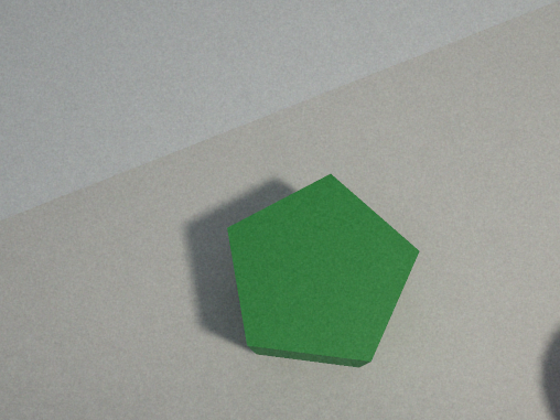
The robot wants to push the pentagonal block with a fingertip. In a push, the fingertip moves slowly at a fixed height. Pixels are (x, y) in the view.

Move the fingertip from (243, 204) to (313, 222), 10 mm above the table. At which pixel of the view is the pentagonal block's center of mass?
(317, 281)

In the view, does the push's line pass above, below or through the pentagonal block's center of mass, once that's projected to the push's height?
Above it

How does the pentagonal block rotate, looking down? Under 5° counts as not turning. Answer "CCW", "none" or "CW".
CW
